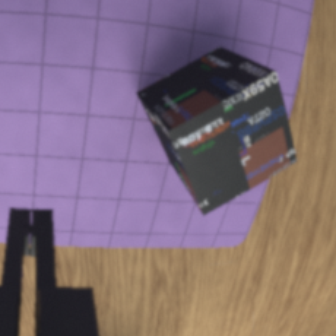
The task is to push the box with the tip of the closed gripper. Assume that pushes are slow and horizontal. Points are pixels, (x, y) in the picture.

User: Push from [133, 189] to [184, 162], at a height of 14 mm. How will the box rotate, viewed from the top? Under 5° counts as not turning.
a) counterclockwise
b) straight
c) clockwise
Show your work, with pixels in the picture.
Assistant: In the picture, it goes mostly right.
The center of mass is at [215, 124]. Projected to the push's height, it's at [203, 113].
The push's line passes below the center of mass.
Pushing right, below the center of mass, turns it counterclockwise.
Answer: a
